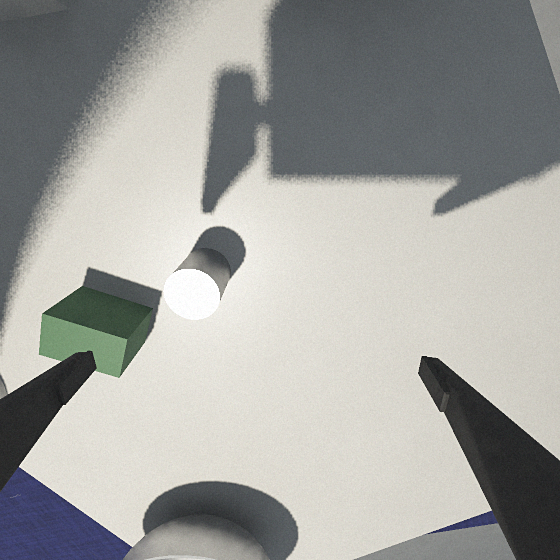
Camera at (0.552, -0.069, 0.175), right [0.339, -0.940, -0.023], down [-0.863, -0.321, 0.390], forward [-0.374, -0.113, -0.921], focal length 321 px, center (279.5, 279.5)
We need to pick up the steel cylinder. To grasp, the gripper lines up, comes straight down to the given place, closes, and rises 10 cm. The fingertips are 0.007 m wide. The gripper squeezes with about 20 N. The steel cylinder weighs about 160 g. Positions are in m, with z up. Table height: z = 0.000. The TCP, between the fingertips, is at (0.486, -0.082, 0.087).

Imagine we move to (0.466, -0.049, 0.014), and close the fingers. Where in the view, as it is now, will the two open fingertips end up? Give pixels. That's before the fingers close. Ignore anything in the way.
(103, 288) and (296, 290)

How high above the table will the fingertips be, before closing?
0.014 m

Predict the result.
It's held firmly, and lifts cleanly.

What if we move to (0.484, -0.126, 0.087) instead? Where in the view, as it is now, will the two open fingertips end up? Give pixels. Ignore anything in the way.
(219, 399) and (529, 404)

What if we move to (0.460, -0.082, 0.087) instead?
(86, 413) and (382, 419)
